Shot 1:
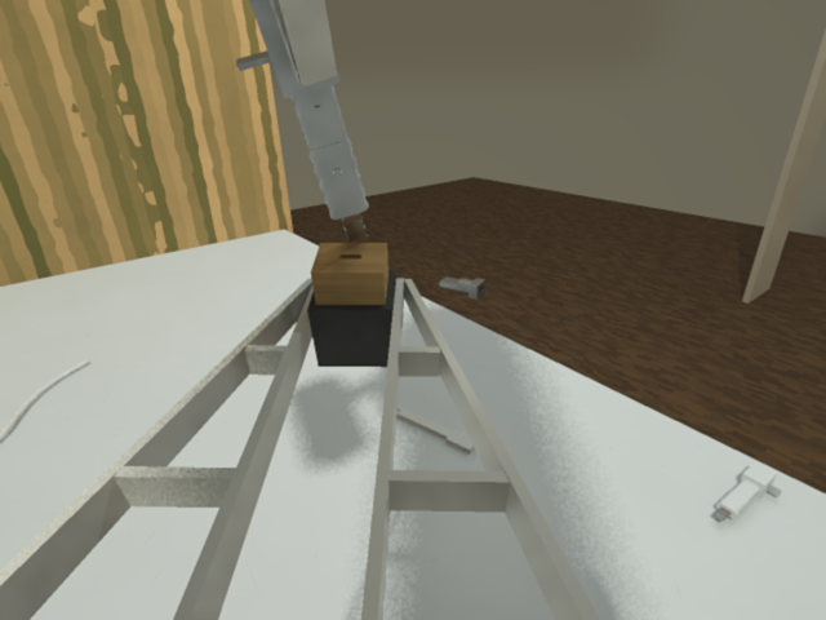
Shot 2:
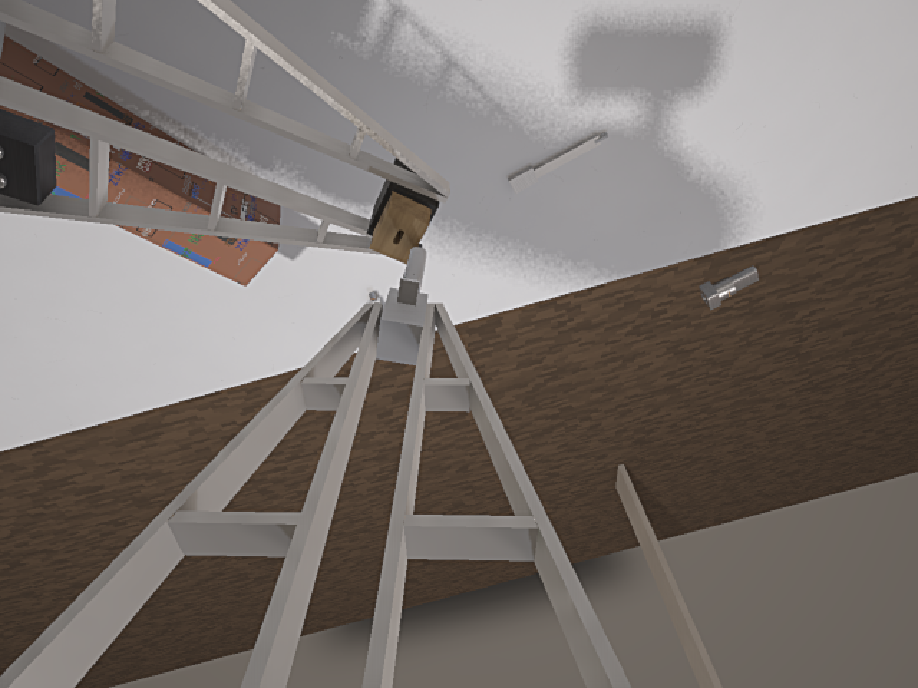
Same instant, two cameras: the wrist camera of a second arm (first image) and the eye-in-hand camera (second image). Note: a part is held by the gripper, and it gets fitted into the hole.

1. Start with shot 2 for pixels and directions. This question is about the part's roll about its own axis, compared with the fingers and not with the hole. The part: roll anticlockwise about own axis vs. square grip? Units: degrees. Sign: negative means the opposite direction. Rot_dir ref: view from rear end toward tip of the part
-11.4

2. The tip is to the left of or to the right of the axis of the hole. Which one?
right

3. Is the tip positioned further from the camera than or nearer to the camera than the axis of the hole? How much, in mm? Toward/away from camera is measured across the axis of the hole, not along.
further, 2.5 mm

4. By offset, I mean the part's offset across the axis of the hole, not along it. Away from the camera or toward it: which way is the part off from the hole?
away

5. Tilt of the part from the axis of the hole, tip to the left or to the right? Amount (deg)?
right, 2.4°

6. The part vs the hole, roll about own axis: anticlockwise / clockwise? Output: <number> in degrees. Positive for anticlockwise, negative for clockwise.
17.2

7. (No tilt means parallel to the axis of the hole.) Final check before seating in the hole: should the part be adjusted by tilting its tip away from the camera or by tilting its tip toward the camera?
It should be adjusted by tilting its tip 10.6° toward the camera.

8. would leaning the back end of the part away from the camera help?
yes
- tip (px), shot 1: (358, 238)
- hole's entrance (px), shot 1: (350, 256)
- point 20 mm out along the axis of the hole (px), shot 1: (339, 156)
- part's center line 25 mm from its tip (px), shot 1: (320, 118)
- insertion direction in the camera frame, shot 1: [0.01, 0.78, 0.63]
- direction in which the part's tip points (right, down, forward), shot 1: [0.17, 0.71, 0.69]
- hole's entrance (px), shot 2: (398, 237)
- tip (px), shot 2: (419, 250)
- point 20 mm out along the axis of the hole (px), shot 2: (389, 285)
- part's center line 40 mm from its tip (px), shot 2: (401, 333)
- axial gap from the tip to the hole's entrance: 0.5 mm
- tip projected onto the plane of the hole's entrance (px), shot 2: (419, 249)
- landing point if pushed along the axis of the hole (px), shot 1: (358, 240)

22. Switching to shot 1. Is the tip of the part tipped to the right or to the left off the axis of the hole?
right

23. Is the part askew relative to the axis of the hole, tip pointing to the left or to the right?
right
